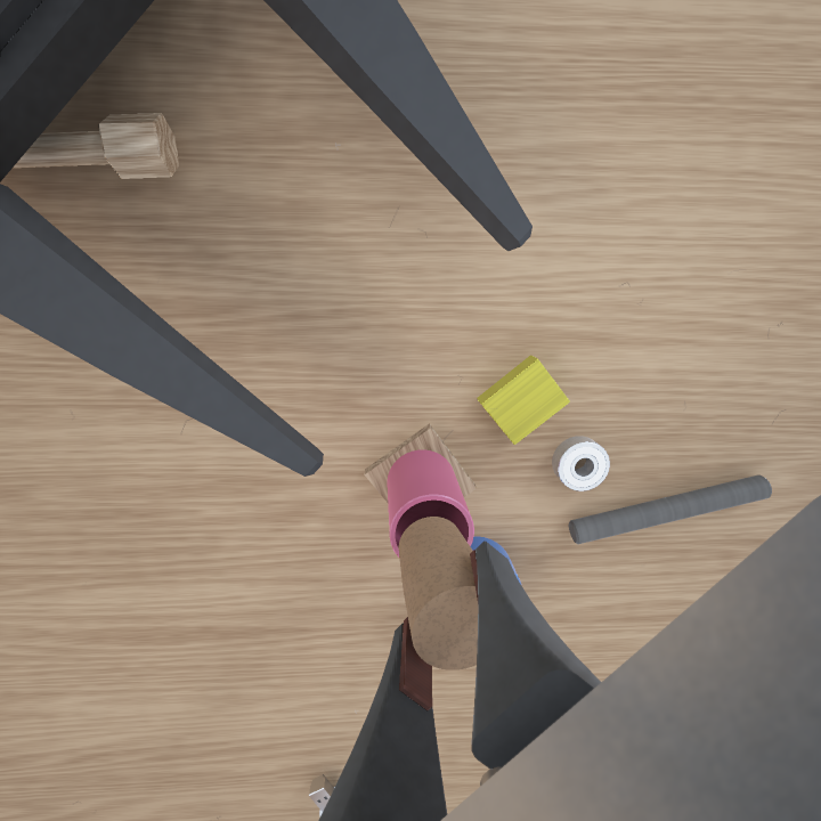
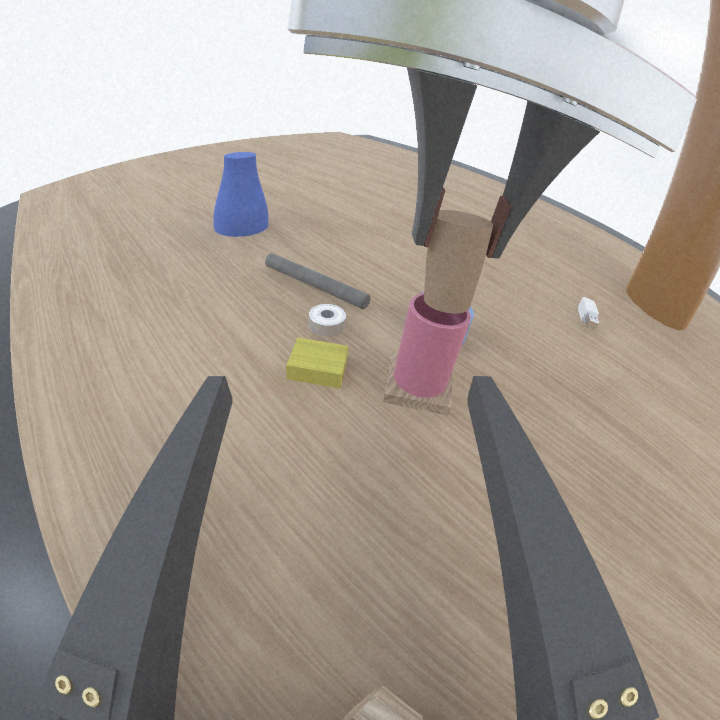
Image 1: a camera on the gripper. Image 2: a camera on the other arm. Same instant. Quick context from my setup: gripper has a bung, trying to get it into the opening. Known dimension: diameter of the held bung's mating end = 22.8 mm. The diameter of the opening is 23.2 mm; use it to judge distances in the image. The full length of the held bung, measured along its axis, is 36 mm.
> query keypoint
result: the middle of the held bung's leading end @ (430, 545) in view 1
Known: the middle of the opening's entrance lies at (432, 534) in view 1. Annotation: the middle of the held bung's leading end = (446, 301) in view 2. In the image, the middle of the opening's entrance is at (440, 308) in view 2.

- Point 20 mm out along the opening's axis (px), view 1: (439, 571)
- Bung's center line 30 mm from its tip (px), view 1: (455, 611)
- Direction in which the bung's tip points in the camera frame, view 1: [-0.17, -0.30, 0.94]
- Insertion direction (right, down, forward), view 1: [-0.06, -0.27, 0.96]
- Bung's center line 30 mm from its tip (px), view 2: (459, 233)
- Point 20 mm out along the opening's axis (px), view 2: (452, 267)
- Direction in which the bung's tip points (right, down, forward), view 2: [-0.07, 0.81, 0.58]
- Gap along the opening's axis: 3.3 mm
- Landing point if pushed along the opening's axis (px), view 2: (445, 308)
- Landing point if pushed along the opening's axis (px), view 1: (429, 539)
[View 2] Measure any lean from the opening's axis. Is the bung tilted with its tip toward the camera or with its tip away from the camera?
It's tilted 5° with its tip toward the camera.
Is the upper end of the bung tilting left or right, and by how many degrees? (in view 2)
Left, 4 degrees
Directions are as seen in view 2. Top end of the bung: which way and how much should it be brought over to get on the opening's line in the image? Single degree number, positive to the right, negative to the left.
4°
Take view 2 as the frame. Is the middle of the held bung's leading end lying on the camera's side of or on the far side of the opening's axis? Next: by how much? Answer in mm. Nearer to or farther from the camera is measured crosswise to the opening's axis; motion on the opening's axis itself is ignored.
Far side, 1.3 mm
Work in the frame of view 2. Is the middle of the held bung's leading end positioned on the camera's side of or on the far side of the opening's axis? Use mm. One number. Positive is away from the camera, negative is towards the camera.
1.3
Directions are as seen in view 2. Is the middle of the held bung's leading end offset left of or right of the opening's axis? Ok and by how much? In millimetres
Right, 1.7 mm
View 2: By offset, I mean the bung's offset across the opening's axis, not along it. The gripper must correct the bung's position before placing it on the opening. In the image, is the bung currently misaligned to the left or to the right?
To the right
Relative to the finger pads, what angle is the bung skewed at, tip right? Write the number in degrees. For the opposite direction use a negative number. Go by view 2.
5
